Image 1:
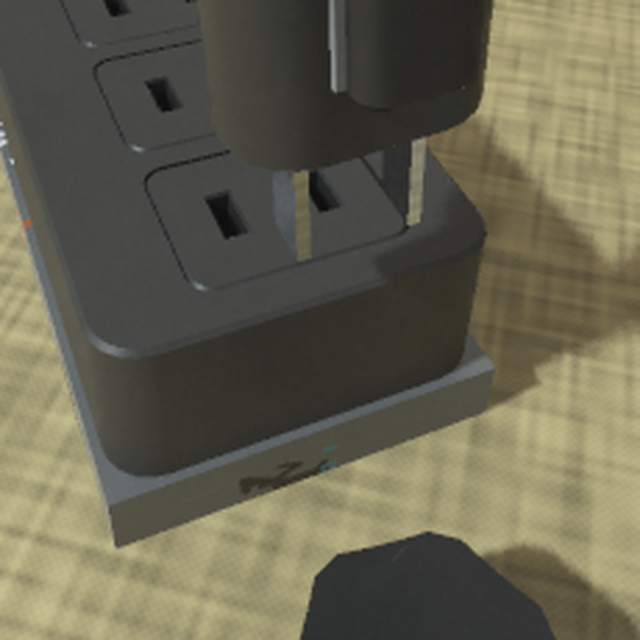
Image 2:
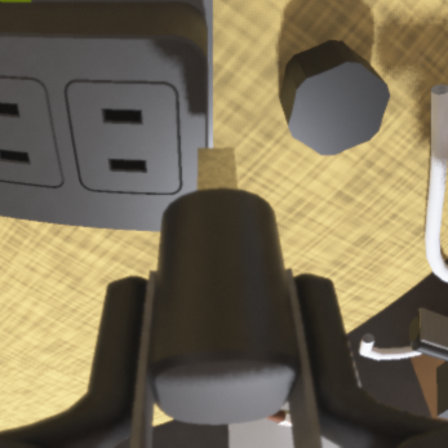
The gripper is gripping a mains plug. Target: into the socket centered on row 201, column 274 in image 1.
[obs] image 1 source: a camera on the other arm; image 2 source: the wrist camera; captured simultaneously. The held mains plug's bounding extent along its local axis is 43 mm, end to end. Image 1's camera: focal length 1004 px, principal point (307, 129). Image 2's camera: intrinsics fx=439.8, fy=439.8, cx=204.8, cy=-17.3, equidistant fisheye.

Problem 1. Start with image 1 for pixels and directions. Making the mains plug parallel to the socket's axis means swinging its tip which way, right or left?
left

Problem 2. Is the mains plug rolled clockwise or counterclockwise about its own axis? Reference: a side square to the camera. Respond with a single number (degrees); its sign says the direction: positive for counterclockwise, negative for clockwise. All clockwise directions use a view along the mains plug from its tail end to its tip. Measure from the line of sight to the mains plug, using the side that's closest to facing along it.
25

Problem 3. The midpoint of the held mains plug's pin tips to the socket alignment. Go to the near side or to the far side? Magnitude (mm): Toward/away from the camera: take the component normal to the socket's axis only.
far side, 16.6 mm
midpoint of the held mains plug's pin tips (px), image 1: (347, 224)
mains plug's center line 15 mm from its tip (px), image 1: (347, 116)
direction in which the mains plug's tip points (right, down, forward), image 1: [0.02, 0.76, 0.64]
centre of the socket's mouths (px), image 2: (124, 142)
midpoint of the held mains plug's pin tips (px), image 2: (215, 176)
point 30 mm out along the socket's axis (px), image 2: (95, 245)
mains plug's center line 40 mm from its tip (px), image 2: (222, 380)
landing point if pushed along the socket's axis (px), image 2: (214, 139)
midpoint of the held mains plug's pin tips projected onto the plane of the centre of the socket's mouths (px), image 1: (342, 301)

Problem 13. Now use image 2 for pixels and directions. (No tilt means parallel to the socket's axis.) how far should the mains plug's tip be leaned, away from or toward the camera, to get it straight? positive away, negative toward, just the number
+3°
